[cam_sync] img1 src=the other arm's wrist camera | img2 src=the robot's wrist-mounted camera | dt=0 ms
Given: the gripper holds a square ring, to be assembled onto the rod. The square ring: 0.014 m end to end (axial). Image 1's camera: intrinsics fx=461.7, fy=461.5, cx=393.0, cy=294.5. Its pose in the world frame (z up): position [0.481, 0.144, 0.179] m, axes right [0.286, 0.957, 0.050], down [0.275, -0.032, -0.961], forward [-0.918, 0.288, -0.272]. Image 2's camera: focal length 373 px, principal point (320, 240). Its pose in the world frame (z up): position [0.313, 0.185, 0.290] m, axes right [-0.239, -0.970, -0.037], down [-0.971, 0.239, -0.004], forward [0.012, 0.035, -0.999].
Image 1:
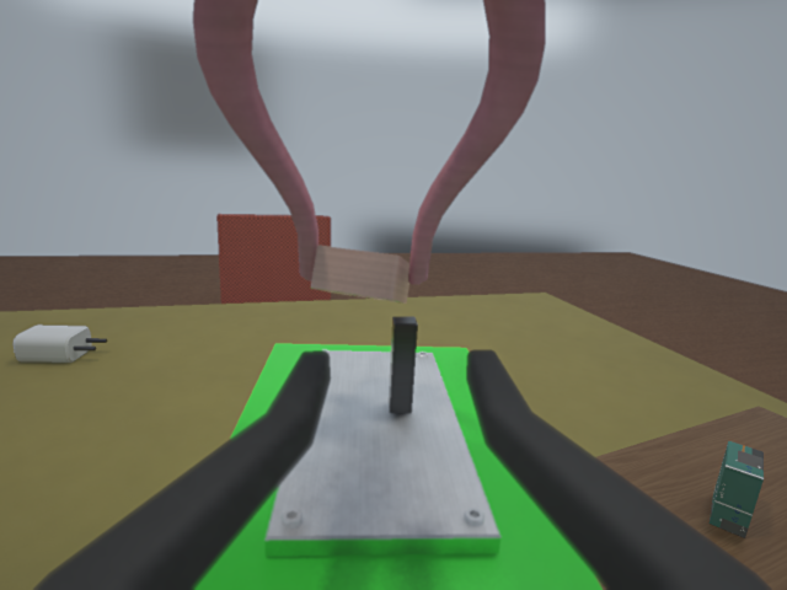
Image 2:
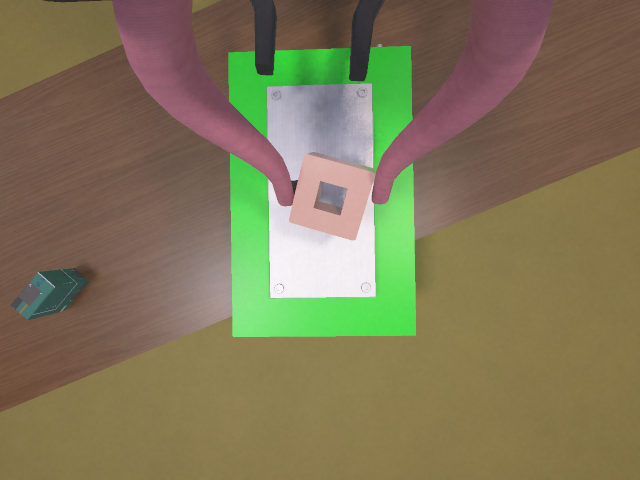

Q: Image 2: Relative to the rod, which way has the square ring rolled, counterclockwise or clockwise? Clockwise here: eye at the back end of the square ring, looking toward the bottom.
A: Clockwise
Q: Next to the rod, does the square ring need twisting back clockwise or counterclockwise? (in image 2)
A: counterclockwise
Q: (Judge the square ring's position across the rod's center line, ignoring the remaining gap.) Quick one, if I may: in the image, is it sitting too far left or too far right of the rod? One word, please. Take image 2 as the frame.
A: right
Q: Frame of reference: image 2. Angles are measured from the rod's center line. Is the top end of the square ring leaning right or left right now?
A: Left
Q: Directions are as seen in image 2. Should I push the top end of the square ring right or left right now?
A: Right
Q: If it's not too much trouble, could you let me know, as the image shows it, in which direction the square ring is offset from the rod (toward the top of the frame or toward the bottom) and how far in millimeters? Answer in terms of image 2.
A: Toward the bottom of the frame, 2 mm
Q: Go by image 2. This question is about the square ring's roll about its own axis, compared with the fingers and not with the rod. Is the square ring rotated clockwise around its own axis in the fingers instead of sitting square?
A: Yes
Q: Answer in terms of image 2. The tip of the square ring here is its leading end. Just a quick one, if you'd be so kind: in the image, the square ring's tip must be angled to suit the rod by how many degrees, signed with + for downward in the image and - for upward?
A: +17°
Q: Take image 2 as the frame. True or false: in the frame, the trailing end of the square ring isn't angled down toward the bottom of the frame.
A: False
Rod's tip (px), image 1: (405, 319)
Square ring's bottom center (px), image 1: (361, 296)
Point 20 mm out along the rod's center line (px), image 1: (408, 263)
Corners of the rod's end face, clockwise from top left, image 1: (394, 316), (414, 316), (416, 323), (395, 323)
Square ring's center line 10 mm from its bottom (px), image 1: (365, 267)
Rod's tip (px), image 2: (299, 189)
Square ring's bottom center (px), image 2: (334, 192)
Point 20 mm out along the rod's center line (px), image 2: (294, 182)
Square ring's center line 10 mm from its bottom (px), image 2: (331, 196)
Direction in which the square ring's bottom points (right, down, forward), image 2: [0.15, -0.29, 0.95]
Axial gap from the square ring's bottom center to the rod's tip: 7 mm
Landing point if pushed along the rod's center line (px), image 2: (334, 194)
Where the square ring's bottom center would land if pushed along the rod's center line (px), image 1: (360, 316)
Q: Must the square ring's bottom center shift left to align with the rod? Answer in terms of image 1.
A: No
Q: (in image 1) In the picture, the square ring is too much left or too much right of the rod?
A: Too much left
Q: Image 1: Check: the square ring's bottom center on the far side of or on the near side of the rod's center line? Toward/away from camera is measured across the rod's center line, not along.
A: Far side
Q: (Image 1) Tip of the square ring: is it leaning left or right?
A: Left.
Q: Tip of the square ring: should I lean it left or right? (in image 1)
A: Right.
